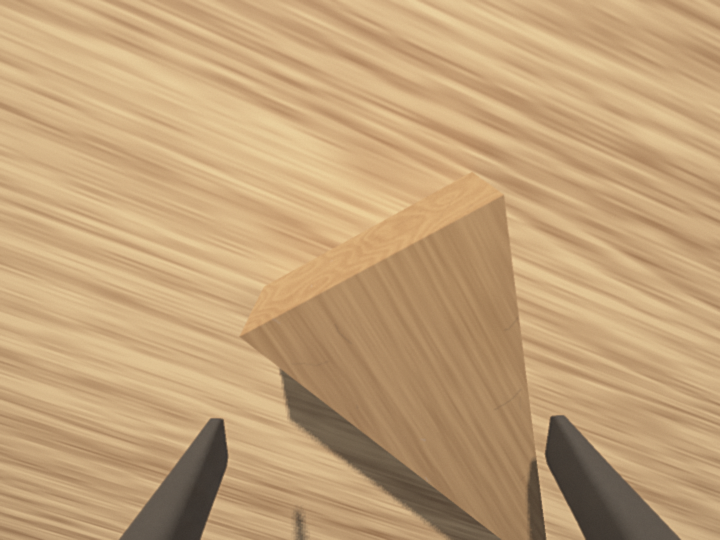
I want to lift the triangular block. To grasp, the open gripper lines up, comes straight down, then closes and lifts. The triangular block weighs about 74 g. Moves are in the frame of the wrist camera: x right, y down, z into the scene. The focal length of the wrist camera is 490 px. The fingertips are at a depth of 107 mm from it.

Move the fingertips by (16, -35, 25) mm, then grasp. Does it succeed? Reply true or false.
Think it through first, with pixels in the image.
Open fingertips: (310, 278) and (570, 276)
Their height above the table: 13 mm
Way in: a finger hits the triangular block at (297, 327).
Answer: false
